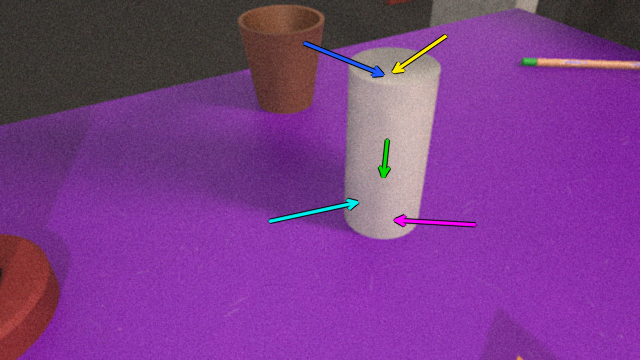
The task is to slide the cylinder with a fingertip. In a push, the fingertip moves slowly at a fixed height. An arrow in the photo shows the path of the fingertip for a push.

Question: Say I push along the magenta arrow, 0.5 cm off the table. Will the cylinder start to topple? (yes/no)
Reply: no
